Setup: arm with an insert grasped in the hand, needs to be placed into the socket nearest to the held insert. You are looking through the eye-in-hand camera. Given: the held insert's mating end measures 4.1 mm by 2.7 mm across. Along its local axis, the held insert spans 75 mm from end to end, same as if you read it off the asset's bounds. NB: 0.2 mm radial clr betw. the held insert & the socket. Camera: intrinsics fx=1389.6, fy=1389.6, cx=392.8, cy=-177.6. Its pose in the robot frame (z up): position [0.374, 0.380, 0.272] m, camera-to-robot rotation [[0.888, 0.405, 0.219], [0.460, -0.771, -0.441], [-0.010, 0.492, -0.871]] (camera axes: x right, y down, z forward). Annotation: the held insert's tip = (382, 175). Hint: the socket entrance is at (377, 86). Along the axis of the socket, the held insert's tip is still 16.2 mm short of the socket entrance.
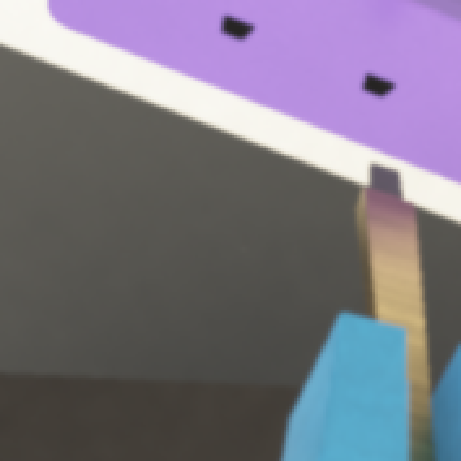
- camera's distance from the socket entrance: 18.8 cm
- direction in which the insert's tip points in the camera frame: [-0.05, -0.18, 0.98]
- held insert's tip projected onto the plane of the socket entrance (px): (384, 88)

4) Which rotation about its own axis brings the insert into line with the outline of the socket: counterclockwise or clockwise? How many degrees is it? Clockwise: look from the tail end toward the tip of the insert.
clockwise, 8°

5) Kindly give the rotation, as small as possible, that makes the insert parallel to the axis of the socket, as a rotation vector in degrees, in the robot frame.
[18, 6, 0]

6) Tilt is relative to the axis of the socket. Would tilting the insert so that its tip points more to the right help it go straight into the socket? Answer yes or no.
yes

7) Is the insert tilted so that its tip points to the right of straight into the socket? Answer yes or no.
no

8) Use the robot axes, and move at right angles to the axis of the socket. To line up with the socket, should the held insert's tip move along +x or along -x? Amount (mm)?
-x, 1.0 mm

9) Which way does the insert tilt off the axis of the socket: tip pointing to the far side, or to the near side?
far side

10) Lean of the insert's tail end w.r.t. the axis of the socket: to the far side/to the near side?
near side

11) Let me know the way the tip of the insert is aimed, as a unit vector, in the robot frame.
[0.10, -0.31, -0.94]
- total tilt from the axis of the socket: 19°
